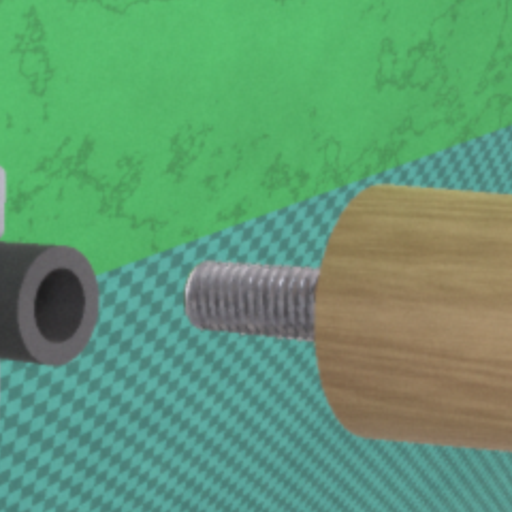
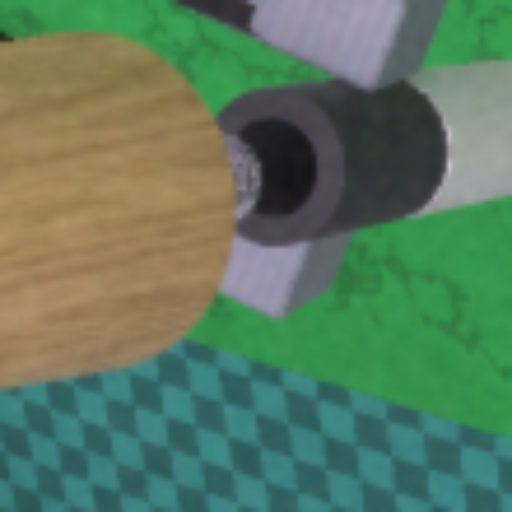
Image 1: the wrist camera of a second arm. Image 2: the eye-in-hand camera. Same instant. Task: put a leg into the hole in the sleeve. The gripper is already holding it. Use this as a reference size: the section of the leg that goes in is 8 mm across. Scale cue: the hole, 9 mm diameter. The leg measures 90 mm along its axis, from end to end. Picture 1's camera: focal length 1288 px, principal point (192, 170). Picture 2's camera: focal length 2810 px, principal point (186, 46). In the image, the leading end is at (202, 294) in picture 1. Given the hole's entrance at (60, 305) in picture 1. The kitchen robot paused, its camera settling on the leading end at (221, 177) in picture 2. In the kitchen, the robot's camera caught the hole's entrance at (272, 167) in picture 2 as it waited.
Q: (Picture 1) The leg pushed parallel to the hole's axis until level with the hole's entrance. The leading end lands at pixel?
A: (81, 284)
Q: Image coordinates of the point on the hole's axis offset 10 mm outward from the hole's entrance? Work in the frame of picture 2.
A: (220, 176)
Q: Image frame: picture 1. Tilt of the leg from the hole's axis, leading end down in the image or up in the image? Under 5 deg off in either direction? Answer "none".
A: none
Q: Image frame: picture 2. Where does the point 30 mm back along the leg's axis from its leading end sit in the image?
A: (32, 210)
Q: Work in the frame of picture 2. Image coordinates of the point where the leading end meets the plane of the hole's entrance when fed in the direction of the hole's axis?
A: (315, 161)
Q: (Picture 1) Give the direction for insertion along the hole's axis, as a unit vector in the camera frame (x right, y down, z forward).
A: [-0.81, -0.01, 0.59]
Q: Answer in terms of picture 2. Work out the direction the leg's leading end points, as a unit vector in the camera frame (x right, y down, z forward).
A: [0.47, -0.04, 0.88]
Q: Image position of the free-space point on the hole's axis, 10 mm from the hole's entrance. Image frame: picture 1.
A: (125, 312)
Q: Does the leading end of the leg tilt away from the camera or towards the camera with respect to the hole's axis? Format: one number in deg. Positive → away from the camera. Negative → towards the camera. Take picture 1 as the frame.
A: 0.0
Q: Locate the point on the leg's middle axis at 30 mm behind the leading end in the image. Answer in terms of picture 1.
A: (446, 316)
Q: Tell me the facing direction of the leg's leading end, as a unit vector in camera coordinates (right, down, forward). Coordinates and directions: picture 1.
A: [-0.81, -0.01, 0.59]
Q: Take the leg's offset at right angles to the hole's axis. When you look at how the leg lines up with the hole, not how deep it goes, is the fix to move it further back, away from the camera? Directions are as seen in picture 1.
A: No
